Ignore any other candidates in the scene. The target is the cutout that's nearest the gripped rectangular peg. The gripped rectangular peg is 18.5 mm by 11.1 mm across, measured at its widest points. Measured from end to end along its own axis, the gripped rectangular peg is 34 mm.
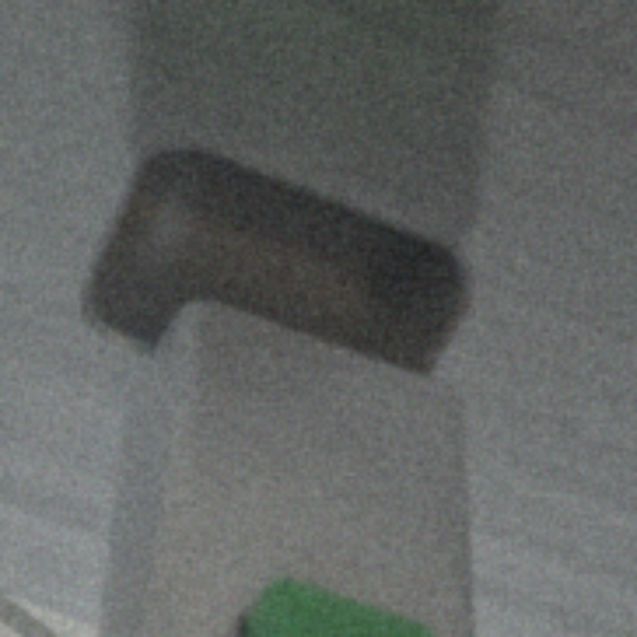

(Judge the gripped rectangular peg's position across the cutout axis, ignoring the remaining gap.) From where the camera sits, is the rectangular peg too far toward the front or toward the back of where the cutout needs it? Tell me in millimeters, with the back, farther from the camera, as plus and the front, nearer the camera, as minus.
+4.3 mm

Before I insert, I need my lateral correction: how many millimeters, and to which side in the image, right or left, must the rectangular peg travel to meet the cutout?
1.2 mm, left

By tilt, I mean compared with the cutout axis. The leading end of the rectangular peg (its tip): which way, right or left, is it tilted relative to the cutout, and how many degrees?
Right, 2.1°

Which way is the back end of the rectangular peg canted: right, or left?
It's canted left.

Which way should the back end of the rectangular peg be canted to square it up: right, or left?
It should be canted right.

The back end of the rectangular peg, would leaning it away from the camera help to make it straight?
No

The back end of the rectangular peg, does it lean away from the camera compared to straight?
Yes
